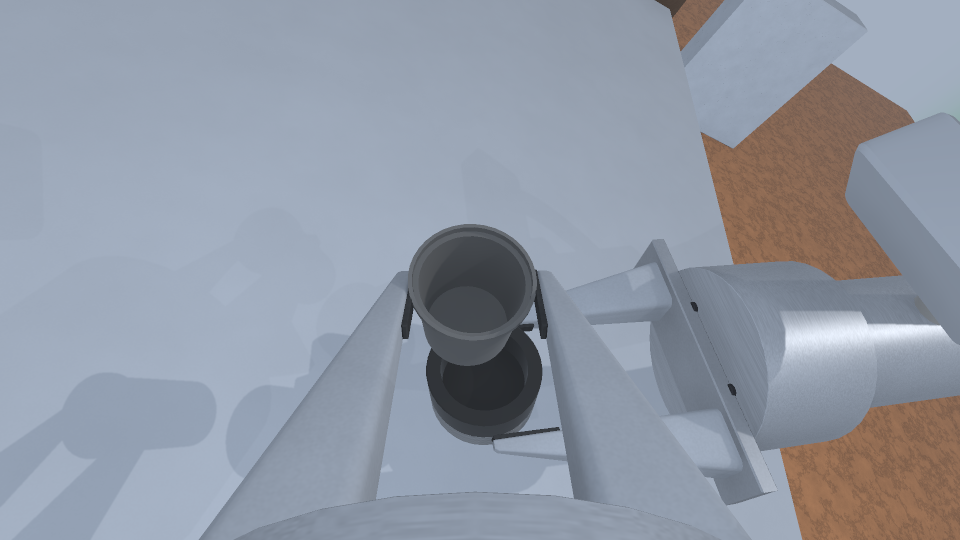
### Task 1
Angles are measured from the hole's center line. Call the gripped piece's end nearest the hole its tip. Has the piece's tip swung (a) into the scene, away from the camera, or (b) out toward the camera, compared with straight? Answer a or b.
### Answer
a
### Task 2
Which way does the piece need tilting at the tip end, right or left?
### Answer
Right
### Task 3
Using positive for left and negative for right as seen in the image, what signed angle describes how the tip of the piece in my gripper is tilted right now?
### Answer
3°
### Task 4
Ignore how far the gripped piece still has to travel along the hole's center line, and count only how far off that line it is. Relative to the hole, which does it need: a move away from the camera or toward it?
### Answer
toward
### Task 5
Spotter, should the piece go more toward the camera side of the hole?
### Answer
Yes
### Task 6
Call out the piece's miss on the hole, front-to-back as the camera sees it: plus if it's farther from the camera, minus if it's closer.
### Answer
+4.1 mm
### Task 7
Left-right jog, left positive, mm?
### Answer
-5.8 mm
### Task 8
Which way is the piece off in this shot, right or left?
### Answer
It's off to the left.
